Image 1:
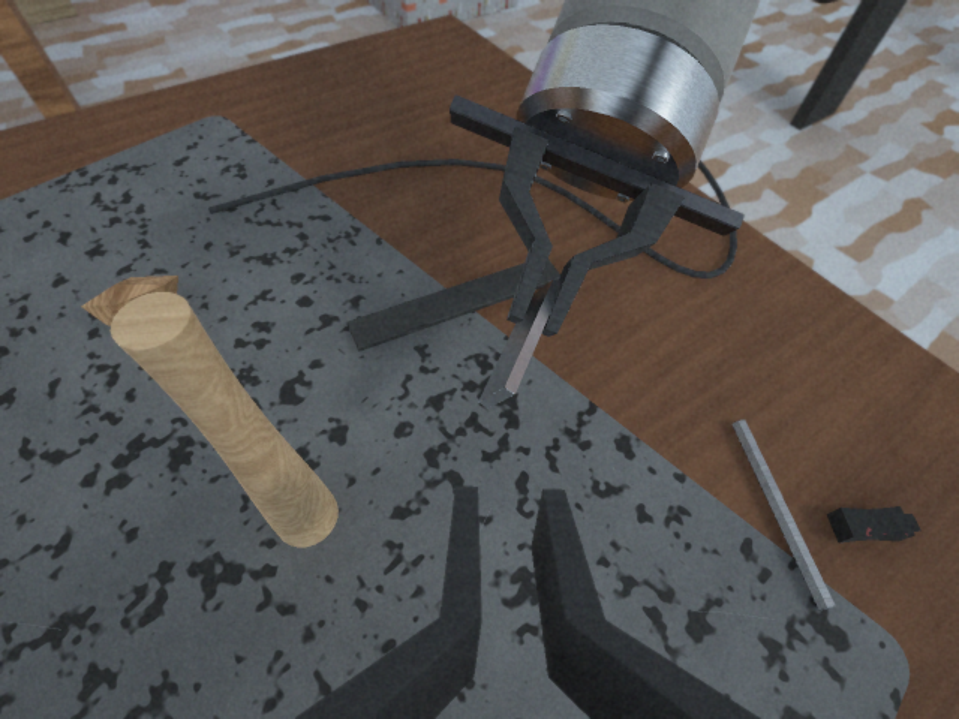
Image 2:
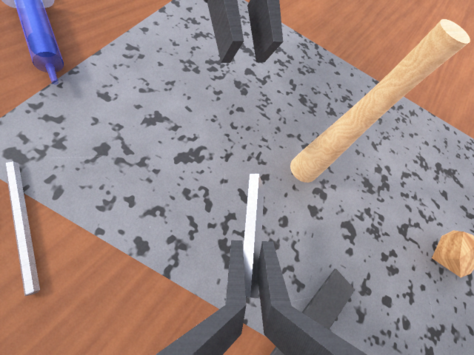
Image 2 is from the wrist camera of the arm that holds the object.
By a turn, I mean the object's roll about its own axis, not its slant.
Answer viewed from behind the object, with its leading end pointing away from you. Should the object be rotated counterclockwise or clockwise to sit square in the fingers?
clockwise

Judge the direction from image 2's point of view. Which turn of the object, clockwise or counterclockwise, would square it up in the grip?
clockwise

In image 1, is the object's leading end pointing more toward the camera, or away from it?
toward
